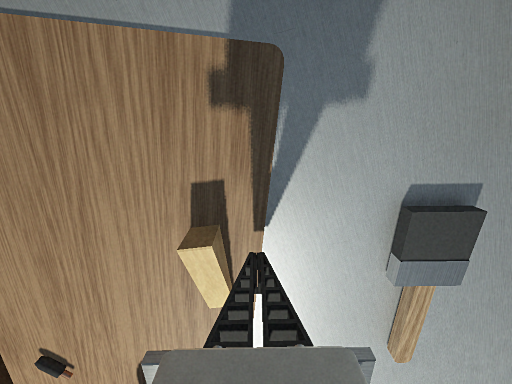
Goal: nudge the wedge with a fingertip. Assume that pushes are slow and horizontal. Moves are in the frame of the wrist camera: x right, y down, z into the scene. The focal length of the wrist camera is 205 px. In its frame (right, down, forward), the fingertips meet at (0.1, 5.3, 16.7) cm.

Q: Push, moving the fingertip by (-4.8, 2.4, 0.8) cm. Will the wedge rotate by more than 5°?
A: Yes

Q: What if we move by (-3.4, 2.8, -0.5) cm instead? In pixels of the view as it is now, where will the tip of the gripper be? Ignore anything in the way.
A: (214, 294)

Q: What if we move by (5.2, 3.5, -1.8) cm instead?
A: (328, 313)

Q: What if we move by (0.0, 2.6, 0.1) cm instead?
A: (256, 288)
